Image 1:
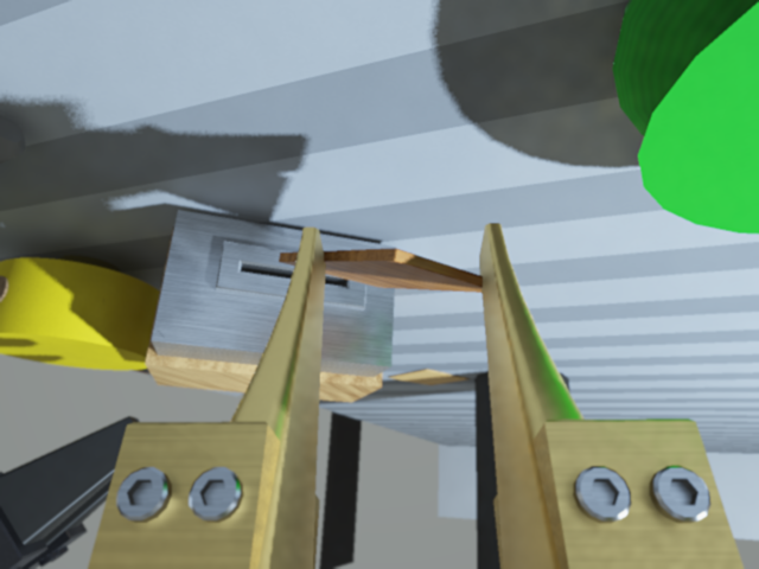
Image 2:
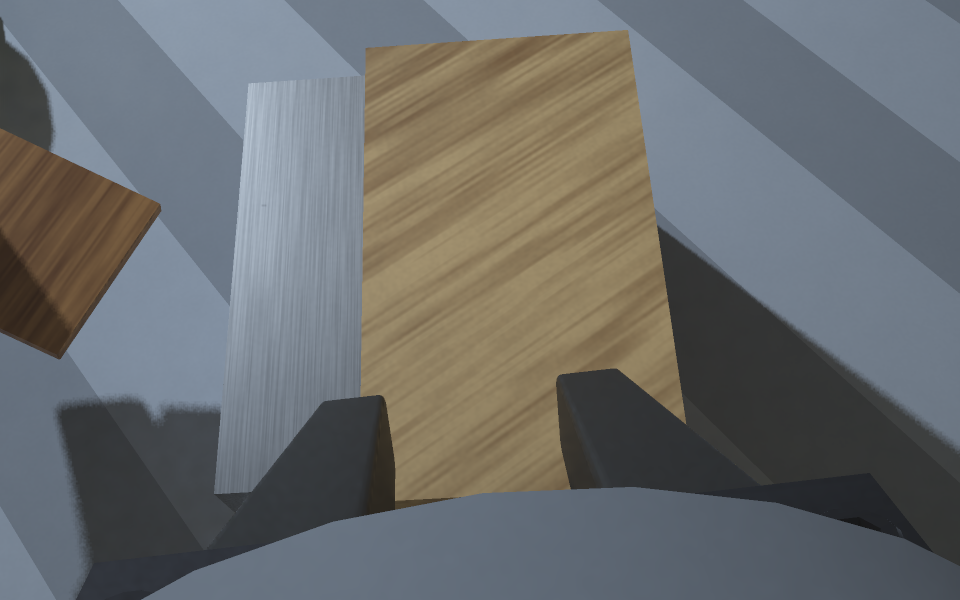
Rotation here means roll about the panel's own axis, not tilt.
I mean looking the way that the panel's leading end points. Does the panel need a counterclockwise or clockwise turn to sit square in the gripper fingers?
Counterclockwise
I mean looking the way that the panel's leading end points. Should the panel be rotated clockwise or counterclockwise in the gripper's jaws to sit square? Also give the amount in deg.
14° counterclockwise
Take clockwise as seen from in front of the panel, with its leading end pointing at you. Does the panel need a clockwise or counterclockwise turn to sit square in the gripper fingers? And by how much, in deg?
14° clockwise
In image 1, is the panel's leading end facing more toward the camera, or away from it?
Away
